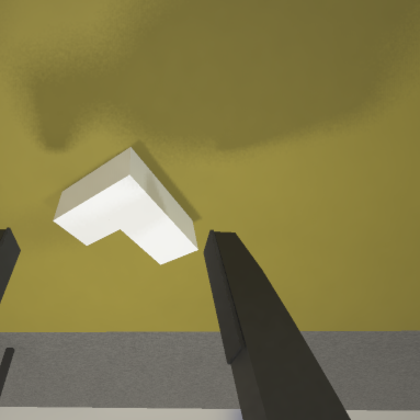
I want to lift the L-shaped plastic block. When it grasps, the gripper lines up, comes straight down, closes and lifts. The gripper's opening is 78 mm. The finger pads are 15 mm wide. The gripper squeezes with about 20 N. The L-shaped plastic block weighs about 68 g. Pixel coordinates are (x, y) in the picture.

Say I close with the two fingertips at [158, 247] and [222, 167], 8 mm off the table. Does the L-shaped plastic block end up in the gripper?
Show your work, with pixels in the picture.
Way in: clear.
The fingers overlap it by 18 mm from their tips.
Width at the pads: 32 mm
Once gripped, the pads press on it about 5° from head-on.
Weight: about 68 g
Center of mass: [131, 211], 36 mm horizontally from the middle of where it's gripped
The pads can hold that.
Answer: Yes
